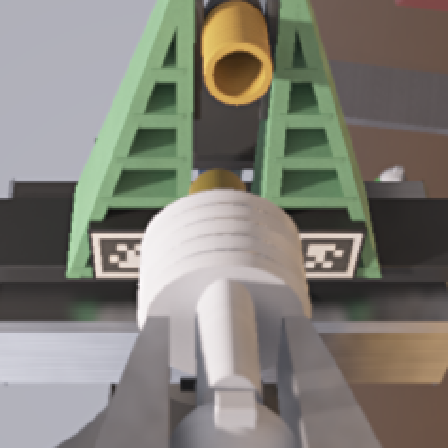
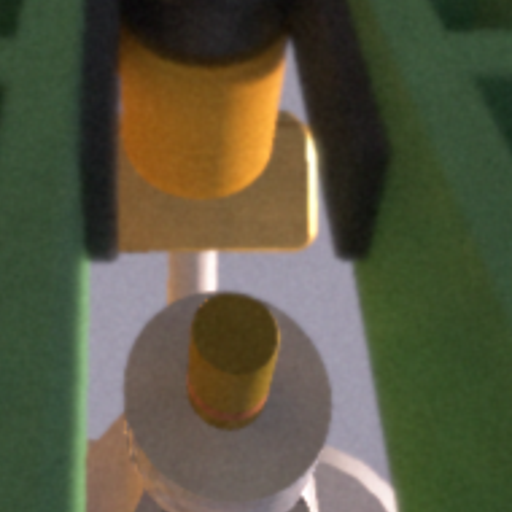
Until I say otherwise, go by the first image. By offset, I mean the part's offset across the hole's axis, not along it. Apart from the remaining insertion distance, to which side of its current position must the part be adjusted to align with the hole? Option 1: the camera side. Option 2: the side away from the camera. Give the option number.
1
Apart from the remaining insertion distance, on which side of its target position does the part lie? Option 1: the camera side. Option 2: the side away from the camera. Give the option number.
2
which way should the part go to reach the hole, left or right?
right
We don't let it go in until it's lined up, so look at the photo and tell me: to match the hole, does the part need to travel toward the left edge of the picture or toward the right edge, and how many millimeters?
Toward the right edge, 5.1 mm
